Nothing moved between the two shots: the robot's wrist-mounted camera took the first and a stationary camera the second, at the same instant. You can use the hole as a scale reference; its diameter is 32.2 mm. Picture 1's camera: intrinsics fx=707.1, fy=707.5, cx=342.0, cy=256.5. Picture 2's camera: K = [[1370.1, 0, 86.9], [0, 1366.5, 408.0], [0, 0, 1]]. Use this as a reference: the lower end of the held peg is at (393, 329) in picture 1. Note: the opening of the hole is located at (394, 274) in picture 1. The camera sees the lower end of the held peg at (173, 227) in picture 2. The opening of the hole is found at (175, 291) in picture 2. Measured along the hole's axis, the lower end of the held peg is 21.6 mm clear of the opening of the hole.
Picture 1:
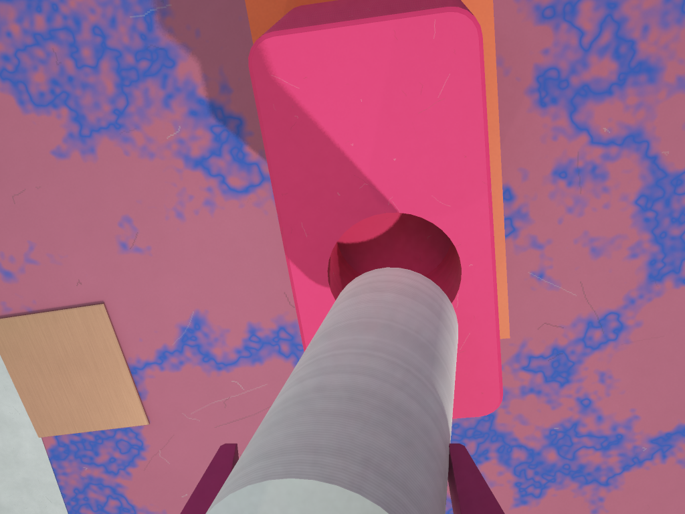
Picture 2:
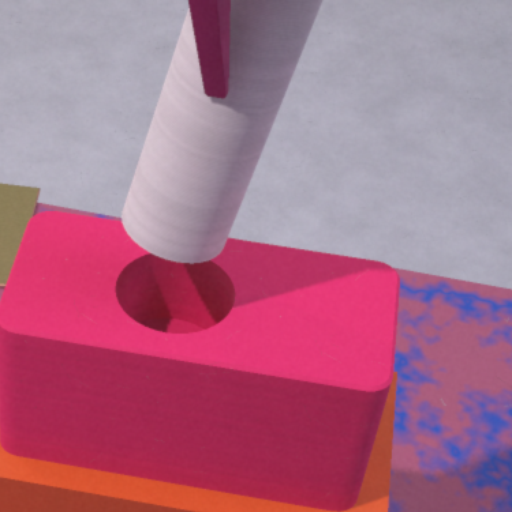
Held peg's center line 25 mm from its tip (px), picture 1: (377, 377)
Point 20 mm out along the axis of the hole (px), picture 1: (394, 316)
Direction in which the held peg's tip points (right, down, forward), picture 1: [0.18, -0.25, 0.95]
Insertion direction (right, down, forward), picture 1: [0.06, -0.43, 0.90]
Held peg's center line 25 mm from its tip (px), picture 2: (202, 148)
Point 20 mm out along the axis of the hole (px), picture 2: (181, 234)
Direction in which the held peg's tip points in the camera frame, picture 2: [-0.24, 0.68, 0.69]
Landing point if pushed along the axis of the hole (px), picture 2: (167, 288)
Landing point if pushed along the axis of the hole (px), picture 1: (393, 282)
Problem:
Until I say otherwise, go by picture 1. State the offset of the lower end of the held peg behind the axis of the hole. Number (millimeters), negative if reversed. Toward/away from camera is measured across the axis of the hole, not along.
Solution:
+2
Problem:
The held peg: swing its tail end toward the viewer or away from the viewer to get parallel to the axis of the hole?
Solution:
Away
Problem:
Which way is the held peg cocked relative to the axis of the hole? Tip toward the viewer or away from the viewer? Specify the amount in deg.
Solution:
11° away
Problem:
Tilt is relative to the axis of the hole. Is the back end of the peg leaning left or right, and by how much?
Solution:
Left, 7°
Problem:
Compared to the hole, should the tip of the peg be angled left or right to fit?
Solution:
Left.
